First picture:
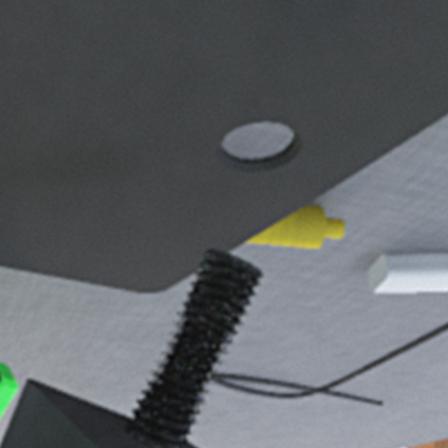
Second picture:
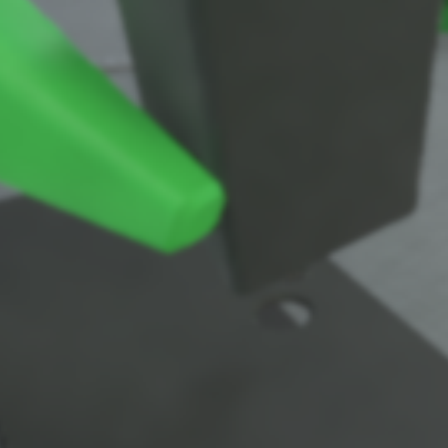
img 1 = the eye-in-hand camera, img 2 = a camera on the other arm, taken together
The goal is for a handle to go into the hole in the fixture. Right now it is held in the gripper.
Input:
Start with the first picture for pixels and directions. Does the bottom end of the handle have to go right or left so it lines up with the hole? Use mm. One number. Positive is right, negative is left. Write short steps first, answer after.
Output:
Tip at (235, 261), hole at (259, 148)
Gap along the axis ≈ 13.4 mm
Pushed straight in, it lands at (224, 167)
Its miss has a component of 37.7 px left
Scale that way ≈ 7.78 px/mm
Offset = 37.7 / 7.78 = 4.8 mm
Answer: 4.8
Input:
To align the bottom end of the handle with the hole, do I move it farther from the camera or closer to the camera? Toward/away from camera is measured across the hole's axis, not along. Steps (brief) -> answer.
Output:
The first picture: tip at (235, 261), hole at (259, 148)
The second picture: tip at (287, 259), hole at (282, 310)
Let g be the gap along the axis, d the offset away from the first picture's camera, and s the offset to the right in the first picture
s ≈ -4.9 mm
In the first picture it looks 12.8 mm out along the axis: 0.83 g + 0.55 d + 0.02 s = 12.8
In the second picture it looks 1.3 mm across the axis (right is positive): 0.94 d + 0.34 s = 1.3
Solving: g = 13.4 mm, d = 3.2 mm
Answer: closer
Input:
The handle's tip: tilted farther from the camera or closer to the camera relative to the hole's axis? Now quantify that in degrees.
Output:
11° closer
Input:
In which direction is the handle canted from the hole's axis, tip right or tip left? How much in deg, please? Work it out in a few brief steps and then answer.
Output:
Tip at (235, 261)
20 mm back along its center line: (165, 414)
If it were straight, that would be at (249, 428)
The difference has a component of 86.1 px left
At about 8.71 px/mm, that's 86.1 / 8.71 = 9.9 mm
Its rear end leans asin(9.9 / 20) = 30° that way, so its tip points right
Answer: 30° right
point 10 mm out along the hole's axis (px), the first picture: (270, 219)
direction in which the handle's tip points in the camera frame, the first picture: [0.42, -0.90, 0.07]
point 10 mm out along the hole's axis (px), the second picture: (279, 260)
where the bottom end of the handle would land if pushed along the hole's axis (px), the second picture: (291, 329)
